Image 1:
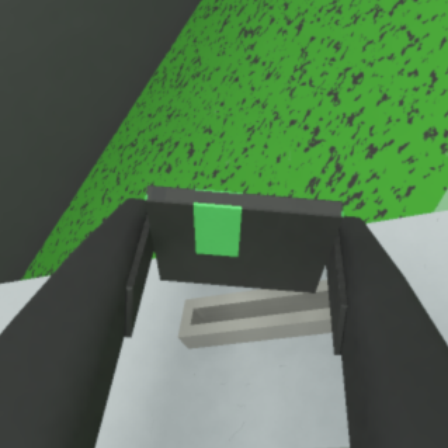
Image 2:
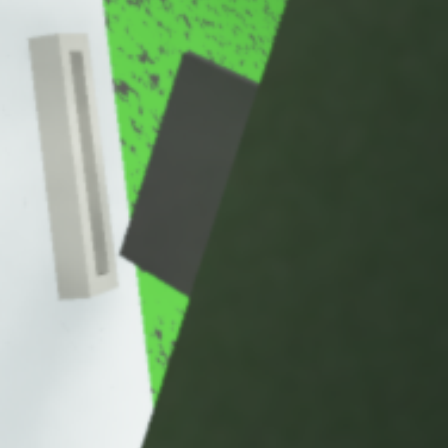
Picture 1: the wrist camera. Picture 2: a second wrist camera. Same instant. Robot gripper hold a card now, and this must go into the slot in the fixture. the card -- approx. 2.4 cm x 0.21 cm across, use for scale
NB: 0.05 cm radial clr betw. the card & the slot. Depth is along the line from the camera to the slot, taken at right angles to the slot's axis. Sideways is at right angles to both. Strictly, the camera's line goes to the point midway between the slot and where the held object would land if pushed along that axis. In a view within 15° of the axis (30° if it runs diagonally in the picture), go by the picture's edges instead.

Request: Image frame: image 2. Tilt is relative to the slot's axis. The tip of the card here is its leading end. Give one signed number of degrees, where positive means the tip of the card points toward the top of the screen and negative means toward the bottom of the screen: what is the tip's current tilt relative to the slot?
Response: 29

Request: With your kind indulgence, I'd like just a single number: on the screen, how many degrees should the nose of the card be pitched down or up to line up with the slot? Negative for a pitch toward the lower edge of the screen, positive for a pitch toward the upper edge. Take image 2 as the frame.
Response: -29°

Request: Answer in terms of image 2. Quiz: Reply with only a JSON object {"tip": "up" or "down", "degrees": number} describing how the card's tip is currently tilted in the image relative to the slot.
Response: {"tip": "up", "degrees": 29}

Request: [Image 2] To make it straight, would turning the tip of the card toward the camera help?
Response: Yes

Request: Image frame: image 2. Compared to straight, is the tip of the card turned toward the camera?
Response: No
